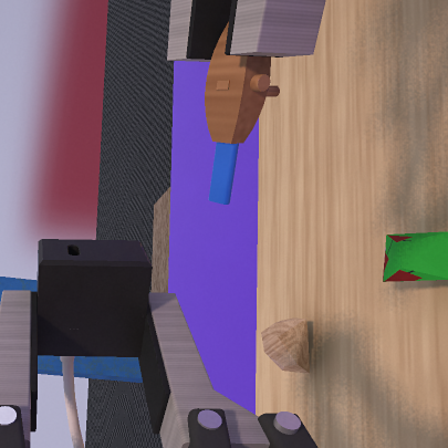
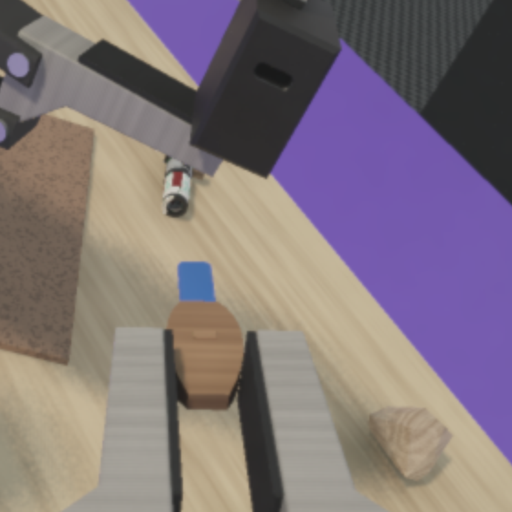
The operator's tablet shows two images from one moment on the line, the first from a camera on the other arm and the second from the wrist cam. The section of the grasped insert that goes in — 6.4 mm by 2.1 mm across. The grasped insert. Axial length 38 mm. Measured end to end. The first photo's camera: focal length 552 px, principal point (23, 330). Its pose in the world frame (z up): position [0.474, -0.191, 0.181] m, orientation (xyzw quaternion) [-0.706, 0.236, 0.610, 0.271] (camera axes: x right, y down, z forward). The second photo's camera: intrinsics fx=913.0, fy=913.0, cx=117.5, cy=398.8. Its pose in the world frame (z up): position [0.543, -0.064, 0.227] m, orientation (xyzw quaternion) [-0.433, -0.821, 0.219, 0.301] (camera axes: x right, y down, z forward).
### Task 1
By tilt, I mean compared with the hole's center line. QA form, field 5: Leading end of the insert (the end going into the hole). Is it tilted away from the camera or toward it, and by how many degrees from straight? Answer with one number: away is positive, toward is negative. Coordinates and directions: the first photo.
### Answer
-6.1°
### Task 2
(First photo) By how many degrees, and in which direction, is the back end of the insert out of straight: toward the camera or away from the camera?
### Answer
6.1°, away from the camera
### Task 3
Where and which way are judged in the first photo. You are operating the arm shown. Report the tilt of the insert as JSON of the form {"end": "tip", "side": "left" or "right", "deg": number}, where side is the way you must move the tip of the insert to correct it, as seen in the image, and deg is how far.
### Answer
{"end": "tip", "side": "left", "deg": 1.5}
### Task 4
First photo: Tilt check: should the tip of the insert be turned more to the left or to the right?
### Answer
left
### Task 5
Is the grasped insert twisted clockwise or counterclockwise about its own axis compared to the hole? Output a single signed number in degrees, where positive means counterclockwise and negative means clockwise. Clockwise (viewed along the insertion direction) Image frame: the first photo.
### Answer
20.9
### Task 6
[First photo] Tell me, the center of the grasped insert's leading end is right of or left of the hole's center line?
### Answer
right
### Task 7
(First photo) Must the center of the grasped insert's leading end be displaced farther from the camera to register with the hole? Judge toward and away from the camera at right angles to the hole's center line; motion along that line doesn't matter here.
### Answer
no
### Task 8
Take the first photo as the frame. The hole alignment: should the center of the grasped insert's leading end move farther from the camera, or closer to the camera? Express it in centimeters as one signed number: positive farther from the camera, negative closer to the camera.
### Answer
-0.86
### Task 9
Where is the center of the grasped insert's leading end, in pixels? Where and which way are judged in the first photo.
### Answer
(218, 202)
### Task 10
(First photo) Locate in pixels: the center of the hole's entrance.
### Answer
(73, 249)
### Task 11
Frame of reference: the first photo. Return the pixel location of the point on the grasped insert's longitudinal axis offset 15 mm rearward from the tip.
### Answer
(228, 134)
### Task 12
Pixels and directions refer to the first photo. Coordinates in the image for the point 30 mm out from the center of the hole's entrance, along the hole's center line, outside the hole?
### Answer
(81, 119)
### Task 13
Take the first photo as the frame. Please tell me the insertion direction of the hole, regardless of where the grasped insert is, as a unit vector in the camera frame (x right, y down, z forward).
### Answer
[-0.01, 0.87, 0.49]
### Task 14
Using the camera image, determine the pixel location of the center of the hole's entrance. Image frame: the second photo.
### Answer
(273, 76)
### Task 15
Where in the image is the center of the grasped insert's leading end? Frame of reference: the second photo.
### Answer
(194, 266)
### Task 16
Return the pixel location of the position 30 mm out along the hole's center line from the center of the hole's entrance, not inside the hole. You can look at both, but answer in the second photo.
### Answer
(277, 150)
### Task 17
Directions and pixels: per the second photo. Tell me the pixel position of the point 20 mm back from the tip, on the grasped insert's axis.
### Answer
(200, 332)
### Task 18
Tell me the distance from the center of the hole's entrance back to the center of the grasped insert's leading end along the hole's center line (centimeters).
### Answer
1.19
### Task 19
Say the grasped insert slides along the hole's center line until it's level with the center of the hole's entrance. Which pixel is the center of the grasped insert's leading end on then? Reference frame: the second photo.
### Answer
(196, 234)
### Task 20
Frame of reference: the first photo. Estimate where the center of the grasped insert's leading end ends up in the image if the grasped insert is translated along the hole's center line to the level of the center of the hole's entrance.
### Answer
(210, 250)
